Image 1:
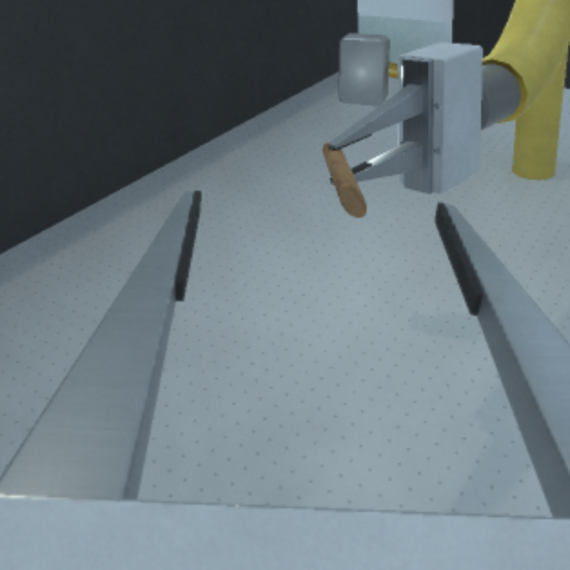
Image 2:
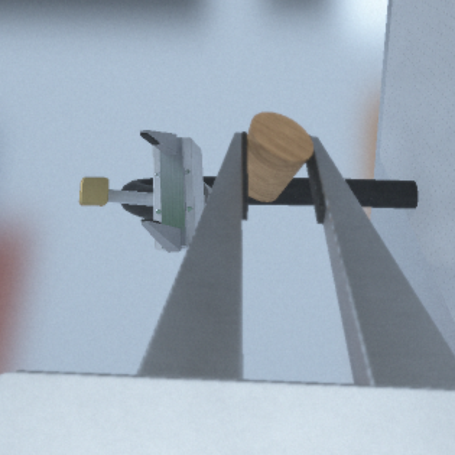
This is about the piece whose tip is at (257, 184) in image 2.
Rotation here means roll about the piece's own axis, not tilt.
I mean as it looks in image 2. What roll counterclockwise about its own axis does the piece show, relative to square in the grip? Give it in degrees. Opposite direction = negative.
-29.4
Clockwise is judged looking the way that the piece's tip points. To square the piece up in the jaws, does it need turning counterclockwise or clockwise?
Counterclockwise
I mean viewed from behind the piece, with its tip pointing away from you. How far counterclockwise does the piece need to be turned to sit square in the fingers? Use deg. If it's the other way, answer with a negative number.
29.4
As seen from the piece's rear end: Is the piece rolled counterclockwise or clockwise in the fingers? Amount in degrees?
29.4° clockwise
